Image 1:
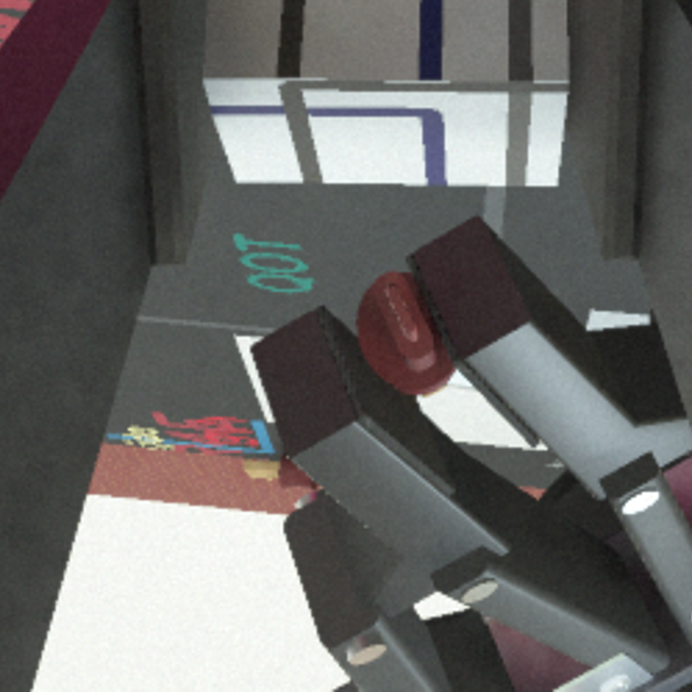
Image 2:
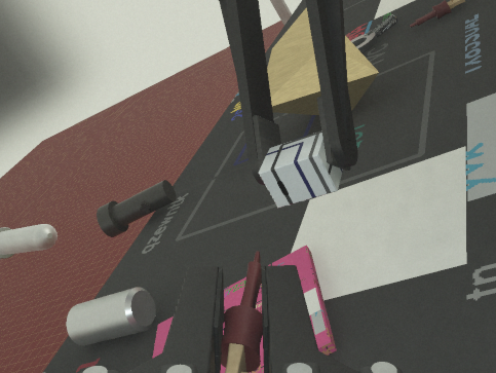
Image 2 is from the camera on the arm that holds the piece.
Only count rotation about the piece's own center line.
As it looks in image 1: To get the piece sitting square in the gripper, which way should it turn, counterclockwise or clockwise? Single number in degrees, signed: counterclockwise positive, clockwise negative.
2.3
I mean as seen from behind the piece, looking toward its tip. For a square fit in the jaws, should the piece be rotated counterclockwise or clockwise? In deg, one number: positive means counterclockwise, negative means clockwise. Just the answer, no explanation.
-2.3
